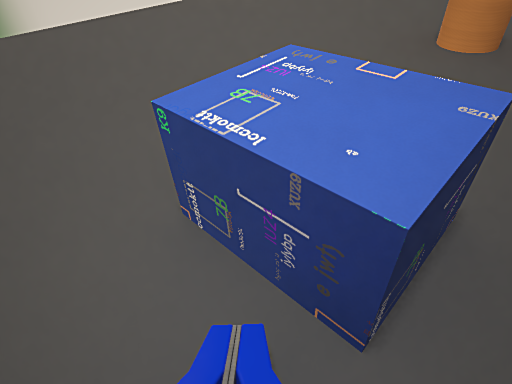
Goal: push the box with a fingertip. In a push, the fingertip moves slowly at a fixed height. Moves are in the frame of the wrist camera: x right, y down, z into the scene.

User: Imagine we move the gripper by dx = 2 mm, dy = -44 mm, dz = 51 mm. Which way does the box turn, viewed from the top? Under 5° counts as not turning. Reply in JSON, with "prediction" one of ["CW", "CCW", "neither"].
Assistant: {"prediction": "CW"}

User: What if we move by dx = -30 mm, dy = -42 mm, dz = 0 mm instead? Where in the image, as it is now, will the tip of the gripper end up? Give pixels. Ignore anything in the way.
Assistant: [140, 220]
